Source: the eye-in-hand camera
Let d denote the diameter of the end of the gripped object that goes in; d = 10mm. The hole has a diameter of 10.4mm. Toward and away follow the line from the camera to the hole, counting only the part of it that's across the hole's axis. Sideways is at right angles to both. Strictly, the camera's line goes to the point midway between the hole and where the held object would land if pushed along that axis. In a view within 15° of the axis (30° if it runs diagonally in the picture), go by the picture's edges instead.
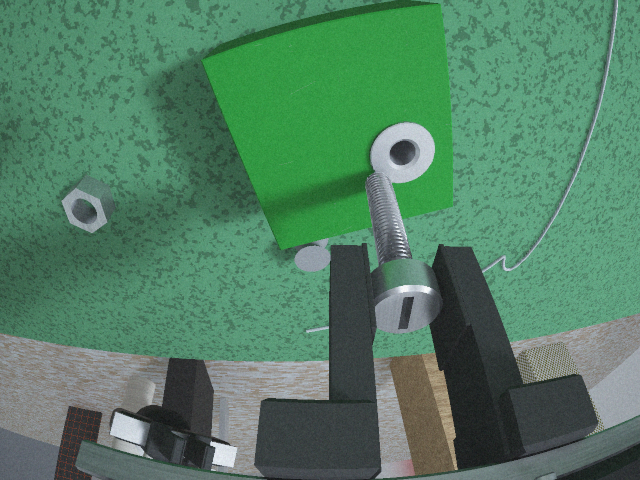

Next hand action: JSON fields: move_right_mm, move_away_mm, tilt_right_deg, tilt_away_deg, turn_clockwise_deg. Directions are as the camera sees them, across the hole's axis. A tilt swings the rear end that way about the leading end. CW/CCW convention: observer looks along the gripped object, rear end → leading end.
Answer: {"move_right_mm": 13.6, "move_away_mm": -4.3, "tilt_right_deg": 6, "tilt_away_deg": 4, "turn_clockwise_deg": 0}
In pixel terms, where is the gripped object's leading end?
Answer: (377, 182)
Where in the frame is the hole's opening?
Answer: (403, 154)
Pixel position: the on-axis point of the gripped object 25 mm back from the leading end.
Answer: (387, 223)
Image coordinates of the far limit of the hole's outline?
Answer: (408, 165)
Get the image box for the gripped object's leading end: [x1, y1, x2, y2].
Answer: [365, 171, 390, 193]
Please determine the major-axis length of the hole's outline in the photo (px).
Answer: 28
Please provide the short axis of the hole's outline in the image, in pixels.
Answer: 24
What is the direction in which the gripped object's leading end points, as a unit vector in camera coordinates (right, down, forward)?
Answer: [0.02, -0.65, 0.76]
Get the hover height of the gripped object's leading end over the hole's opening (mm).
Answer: 2
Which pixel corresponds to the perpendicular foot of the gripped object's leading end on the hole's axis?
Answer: (405, 156)
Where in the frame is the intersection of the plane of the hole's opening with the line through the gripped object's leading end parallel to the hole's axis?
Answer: (376, 180)
